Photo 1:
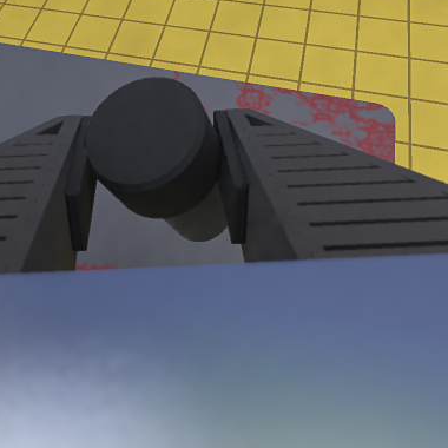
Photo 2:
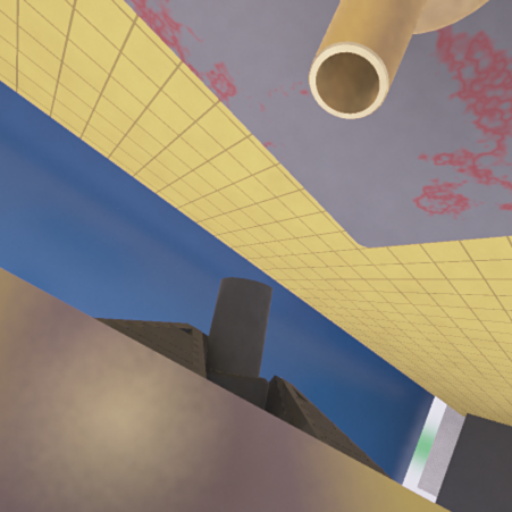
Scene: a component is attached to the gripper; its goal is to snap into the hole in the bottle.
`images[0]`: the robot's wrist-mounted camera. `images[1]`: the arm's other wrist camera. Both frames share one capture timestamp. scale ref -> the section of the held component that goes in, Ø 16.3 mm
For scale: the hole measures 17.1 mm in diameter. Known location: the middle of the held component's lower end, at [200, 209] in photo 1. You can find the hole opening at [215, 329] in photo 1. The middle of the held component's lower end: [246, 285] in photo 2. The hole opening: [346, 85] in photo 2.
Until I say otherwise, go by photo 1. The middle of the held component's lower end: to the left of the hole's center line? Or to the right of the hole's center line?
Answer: left
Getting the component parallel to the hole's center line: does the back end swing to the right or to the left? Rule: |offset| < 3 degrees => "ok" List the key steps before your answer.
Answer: Tip at [200, 209]
30 mm back along its center line: [159, 153]
If it were straight, that would be at [195, 145]
The difference has a component of 36.3 px to the left
At about 5.29 px/mm, that's 36.3 / 5.29 = 6.9 mm
Its back end leans asin(6.9 / 30) = 13° that way, so its tip points to the right
=> right
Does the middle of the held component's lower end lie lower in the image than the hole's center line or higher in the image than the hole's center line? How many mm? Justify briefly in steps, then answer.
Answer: Tip at [200, 209], hole at [215, 329]
Gap along the axis ≈ 55.6 mm
Pushed straight in, it lands at [206, 278]
Its miss has a component of 50.4 px toward the top of the picture
Scale that way ≈ 3.33 px/mm
Offset = 50.4 / 3.33 = 15.1 mm
=> higher, 15.1 mm
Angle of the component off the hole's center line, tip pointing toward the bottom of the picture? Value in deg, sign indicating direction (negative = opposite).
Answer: -2
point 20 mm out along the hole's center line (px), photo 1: [214, 313]
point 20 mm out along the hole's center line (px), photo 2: [317, 150]
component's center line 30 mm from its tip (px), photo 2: [227, 387]
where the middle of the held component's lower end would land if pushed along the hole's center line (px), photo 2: [319, 122]
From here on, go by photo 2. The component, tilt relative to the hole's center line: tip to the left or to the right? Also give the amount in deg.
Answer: left, 13 degrees
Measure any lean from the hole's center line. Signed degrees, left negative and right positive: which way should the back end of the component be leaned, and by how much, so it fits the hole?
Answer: -13°
